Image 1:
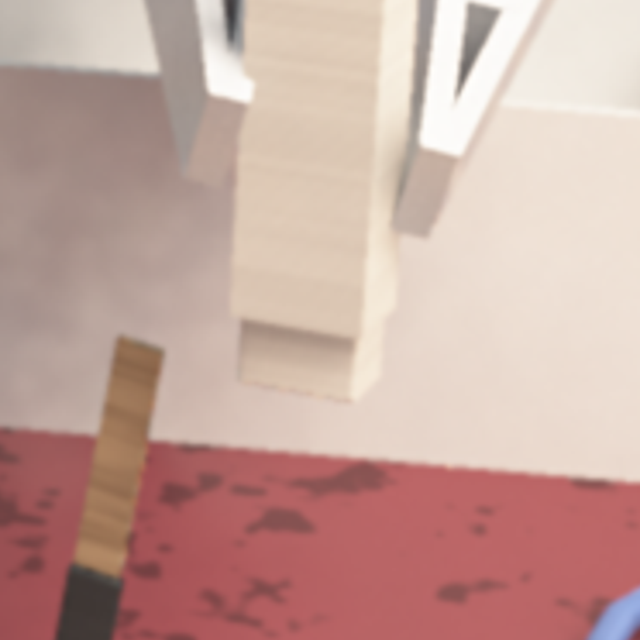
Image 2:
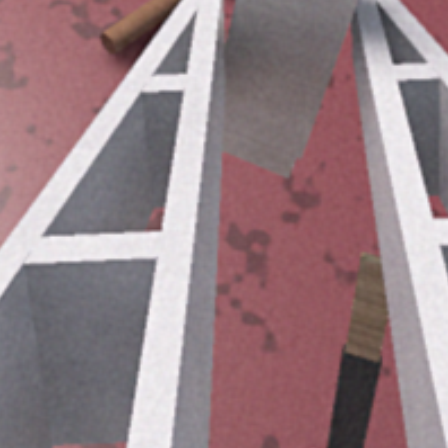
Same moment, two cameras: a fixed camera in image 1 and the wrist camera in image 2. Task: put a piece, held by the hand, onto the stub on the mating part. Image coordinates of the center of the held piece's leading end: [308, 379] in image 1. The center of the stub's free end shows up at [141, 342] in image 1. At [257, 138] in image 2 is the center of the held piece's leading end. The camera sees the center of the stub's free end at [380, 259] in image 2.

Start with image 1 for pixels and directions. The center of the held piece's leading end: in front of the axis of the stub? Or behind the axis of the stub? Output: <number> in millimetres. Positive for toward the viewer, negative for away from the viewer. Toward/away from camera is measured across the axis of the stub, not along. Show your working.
Image 1: leading end at [308, 379], stub at [141, 342]
Image 2: leading end at [257, 138], stub at [380, 259]
Let g be the gap along the axis, d the offset away from image 1's camera, and s the offset to the right in image 1
s ≈ 19.9 mm
In image 1 it looks -0.6 mm out along the axis: 0.91 g + 0.42 d - 0.01 s = -0.6
In image 2 it looks 12.4 mm out along the axis: 0.49 g - 0.85 d - 0.21 s = 12.4
Solving: g = 6.8 mm, d = -15.6 mm
Answer: 15.6

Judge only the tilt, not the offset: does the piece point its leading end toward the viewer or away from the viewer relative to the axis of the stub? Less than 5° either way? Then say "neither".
neither

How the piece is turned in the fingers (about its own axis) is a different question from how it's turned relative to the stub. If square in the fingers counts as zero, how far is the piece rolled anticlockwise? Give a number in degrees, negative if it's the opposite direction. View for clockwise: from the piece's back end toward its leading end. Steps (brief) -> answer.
Across its leading end, its midline runs from [250, 368] to [368, 390]
Square in the fingers, that would run from [246, 376] to [371, 382]
So it's rolled about 20° clockwise
Answer: -20

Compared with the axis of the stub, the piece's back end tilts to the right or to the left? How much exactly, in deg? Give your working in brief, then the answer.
Leading end at [308, 379]
30 mm back along its center line: [324, 127]
If it were straight, that would be at [361, 137]
The difference has a component of 38.6 px to the left
At about 9.14 px/mm, that's 38.6 / 9.14 = 4.2 mm
Its back end leans asin(4.2 / 30) = 8° that way, so its leading end points to the right
Answer: 8° left

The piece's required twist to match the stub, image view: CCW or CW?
CCW

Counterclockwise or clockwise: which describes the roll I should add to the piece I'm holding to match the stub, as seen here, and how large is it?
Counterclockwise, 3°.

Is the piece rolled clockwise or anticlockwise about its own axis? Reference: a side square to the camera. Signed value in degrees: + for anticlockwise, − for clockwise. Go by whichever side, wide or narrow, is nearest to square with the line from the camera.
-19
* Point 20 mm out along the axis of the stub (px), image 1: [170, 189]
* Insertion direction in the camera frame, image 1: [-0.15, 0.89, 0.43]
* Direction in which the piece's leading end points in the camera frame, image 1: [-0.02, 0.93, 0.37]
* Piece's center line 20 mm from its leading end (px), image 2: [278, 67]
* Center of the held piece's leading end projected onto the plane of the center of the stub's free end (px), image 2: [256, 163]
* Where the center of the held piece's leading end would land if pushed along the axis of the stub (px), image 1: [297, 432]

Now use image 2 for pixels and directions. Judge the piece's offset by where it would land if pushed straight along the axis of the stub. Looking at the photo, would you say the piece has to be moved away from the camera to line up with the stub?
No

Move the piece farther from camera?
No
